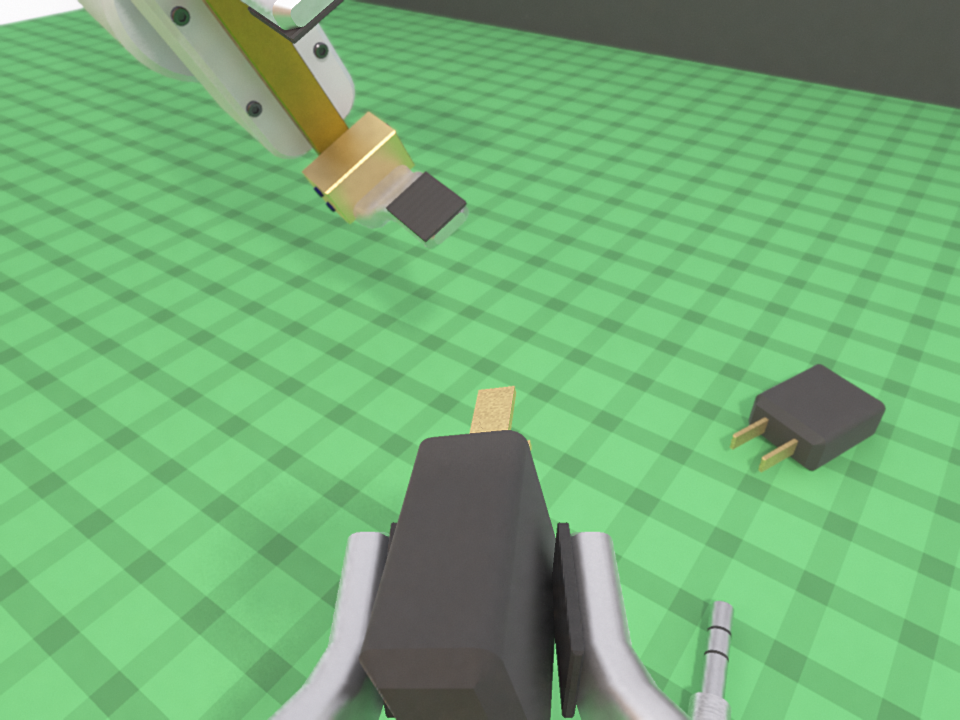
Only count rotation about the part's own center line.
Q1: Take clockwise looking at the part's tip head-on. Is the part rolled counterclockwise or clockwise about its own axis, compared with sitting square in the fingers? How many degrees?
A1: Clockwise, 14 deg
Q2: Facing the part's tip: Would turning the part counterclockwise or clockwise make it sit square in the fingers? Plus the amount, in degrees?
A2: Counterclockwise, 14 deg
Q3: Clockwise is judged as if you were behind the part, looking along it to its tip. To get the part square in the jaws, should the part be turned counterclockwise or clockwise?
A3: Clockwise
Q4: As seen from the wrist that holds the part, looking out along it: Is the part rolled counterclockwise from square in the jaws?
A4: Yes
